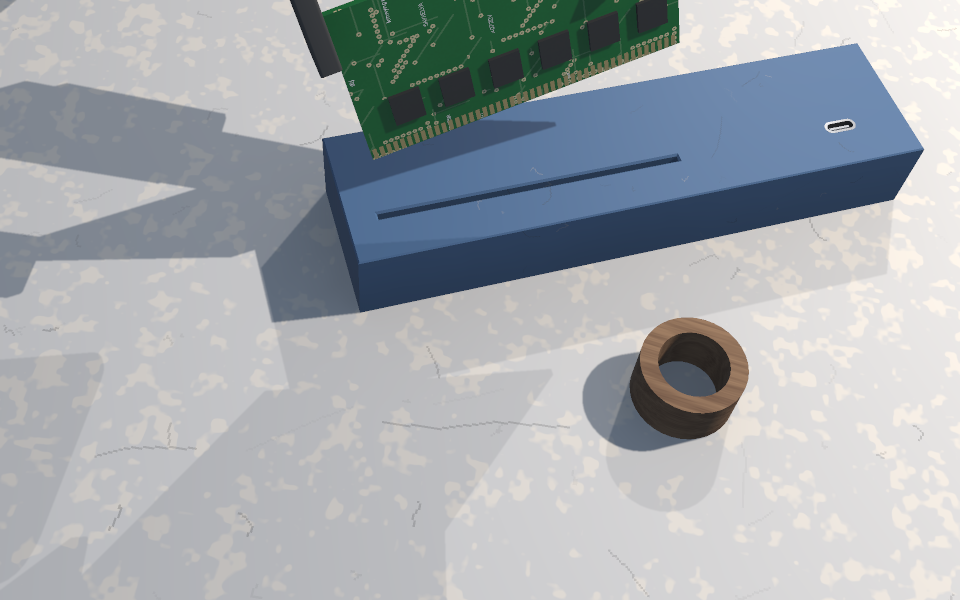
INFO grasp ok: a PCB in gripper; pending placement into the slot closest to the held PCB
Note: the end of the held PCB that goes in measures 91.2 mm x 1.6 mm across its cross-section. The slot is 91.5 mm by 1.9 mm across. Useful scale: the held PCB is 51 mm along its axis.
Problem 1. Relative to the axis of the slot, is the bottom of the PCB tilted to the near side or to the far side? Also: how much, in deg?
1 deg to the near side
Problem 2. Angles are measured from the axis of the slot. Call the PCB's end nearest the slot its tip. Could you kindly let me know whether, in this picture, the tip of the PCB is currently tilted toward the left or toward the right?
The tip is tilted toward the right.
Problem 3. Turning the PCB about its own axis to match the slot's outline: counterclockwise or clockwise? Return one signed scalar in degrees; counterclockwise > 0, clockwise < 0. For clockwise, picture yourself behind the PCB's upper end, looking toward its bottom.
-4
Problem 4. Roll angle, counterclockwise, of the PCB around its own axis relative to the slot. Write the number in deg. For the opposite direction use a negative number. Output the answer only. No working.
+4
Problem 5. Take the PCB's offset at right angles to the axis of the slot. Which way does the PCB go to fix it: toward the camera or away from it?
Toward the camera, 10 mm.
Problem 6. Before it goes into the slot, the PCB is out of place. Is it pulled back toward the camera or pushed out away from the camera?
Pushed out
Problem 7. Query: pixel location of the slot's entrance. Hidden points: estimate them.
(532, 185)
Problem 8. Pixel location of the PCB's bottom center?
(527, 99)
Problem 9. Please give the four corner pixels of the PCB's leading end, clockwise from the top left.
(379, 153), (669, 42), (672, 46), (381, 157)
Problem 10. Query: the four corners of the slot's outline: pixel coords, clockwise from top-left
(383, 211), (670, 156), (673, 161), (385, 217)
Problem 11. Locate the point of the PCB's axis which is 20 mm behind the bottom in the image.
(517, 45)
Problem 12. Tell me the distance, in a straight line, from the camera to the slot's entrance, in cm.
33.4 cm
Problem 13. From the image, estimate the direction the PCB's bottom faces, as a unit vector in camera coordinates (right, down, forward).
[0.16, 0.57, 0.81]
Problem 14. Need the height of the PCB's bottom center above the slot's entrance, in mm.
25
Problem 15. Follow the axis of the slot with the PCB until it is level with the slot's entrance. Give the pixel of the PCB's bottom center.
(518, 156)
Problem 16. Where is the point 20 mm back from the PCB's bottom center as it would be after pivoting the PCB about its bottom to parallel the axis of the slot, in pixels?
(535, 47)
